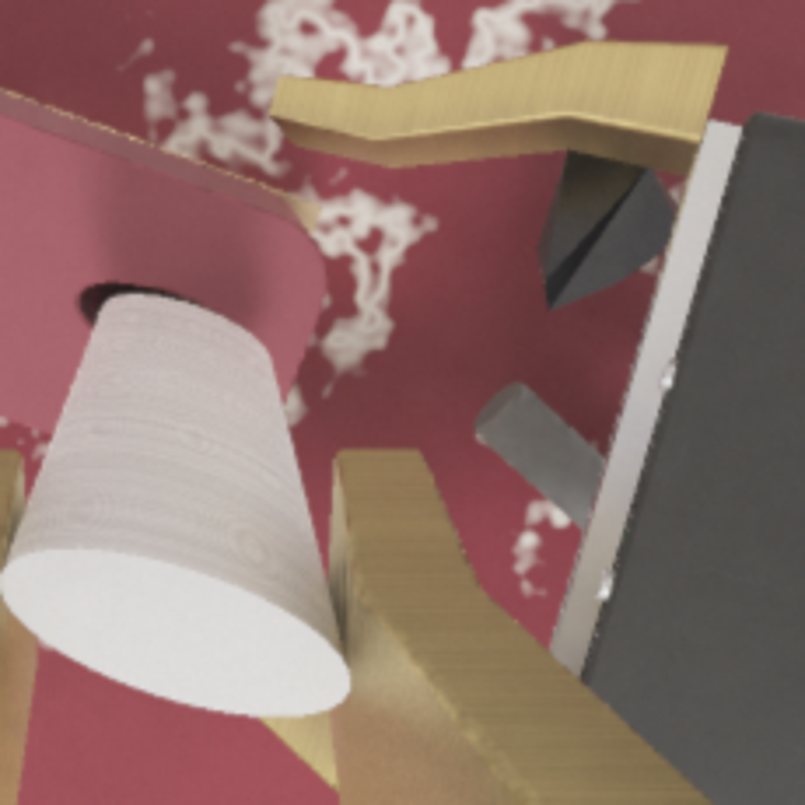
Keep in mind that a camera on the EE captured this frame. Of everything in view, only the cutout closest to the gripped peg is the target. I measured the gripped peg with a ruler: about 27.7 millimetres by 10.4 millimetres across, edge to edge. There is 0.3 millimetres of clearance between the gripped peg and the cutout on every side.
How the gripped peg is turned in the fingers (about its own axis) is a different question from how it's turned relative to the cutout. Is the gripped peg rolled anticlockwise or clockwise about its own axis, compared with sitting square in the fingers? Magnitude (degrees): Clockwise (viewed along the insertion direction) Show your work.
Across its tip, its midline runs from (104, 308) to (267, 366)
Square in the fingers, that would run from (100, 337) to (273, 337)
So it's rolled about 20° clockwise
Final answer: Clockwise, 20°

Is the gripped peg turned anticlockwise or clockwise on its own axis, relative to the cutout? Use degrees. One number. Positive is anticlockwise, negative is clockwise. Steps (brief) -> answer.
Across its tip, its midline runs from (104, 308) to (267, 366)
Matched to the cutout, that would run from (104, 308) to (267, 366)
So it's rolled about 0°
Final answer: 0

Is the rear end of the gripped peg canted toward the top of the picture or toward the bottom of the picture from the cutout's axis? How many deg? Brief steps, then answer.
Tip at (186, 337)
50 mm back along its center line: (184, 414)
If it were straight, that would be at (183, 413)
The difference has a component of 0.5 px toward the bottom of the picture
At about 7.99 px/mm, that's 0.5 / 7.99 = 0.1 mm
Its rear end leans asin(0.1 / 50) = 0° that way
Final answer: 0°

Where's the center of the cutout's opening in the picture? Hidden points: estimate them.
(161, 326)

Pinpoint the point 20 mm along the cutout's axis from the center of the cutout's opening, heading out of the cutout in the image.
(158, 350)

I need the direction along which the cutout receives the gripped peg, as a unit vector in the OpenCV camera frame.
[0.00, -0.25, 0.97]

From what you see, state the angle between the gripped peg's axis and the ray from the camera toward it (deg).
11°

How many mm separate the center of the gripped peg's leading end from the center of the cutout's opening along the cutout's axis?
Unclear when looking along the axis: about 0 to 14 mm. A side view would settle it.

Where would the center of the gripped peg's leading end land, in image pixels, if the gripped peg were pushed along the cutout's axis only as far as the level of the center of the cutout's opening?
(186, 328)

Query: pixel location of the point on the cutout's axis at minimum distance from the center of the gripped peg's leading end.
(160, 335)

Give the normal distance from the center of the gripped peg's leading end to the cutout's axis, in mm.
4.1 mm
